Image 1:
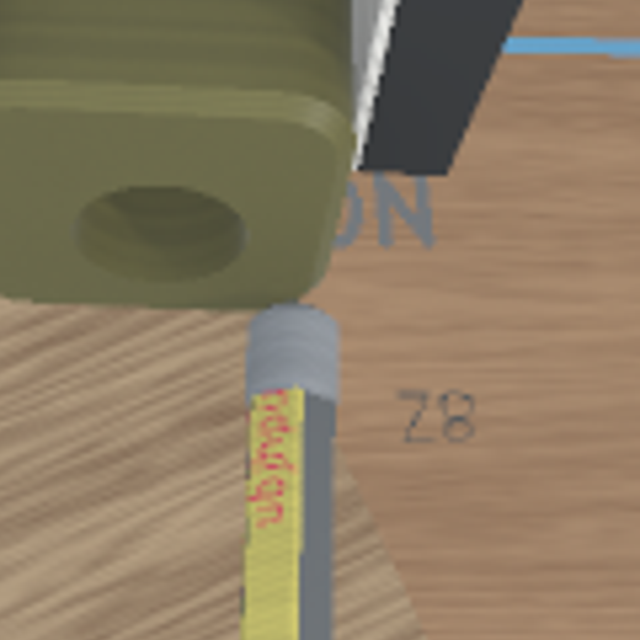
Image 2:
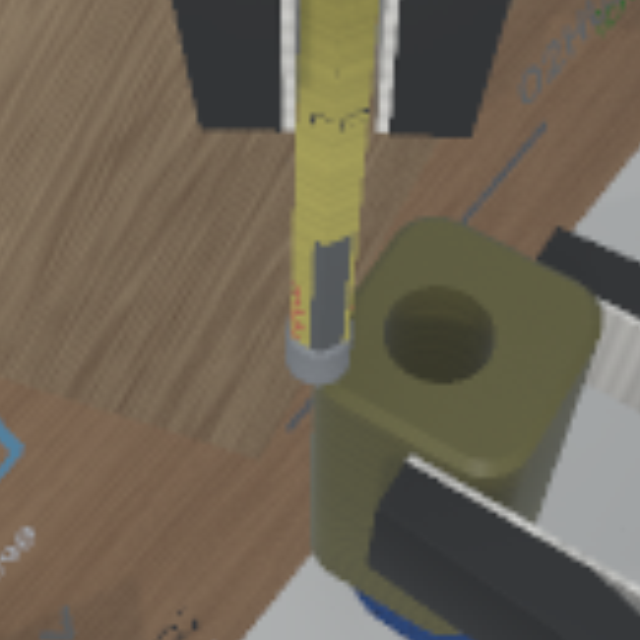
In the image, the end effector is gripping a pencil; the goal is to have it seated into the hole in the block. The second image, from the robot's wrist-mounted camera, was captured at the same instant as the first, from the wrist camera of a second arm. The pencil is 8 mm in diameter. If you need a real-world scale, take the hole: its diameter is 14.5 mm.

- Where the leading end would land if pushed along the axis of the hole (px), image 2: (317, 365)
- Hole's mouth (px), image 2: (439, 334)
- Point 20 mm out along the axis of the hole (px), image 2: (452, 249)
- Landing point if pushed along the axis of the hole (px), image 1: (293, 310)
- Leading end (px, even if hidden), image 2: (317, 361)
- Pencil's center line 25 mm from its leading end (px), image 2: (324, 249)
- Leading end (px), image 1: (293, 319)
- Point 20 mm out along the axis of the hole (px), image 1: (151, 455)
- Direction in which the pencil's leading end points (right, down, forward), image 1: [0.06, -0.86, 0.51]
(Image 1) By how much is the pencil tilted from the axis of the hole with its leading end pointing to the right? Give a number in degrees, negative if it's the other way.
2
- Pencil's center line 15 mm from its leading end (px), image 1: (289, 474)
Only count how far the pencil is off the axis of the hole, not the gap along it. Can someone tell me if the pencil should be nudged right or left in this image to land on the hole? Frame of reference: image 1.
It should be nudged left.
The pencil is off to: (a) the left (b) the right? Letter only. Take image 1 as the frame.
b
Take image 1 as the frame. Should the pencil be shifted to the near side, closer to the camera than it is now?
Yes
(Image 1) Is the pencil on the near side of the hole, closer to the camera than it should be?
No
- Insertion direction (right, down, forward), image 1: [0.03, -0.86, 0.51]
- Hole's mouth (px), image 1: (159, 236)
